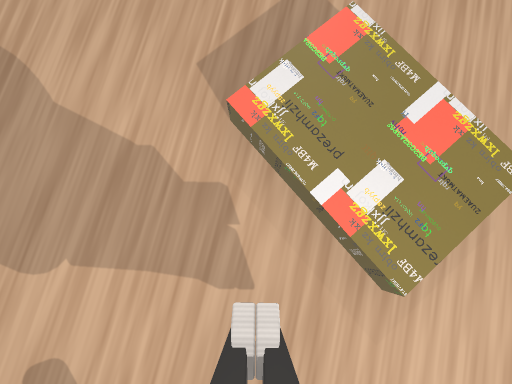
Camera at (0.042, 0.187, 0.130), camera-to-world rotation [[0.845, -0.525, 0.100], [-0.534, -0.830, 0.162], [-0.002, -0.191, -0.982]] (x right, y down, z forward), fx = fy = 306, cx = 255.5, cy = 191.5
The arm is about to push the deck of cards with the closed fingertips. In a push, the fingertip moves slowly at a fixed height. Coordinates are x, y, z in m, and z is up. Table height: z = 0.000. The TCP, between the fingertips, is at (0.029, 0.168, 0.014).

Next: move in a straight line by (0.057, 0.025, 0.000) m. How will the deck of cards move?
It slides along with almost no turn.

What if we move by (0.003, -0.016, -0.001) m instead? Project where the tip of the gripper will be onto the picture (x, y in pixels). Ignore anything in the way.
(287, 350)

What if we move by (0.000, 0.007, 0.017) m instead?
(243, 307)
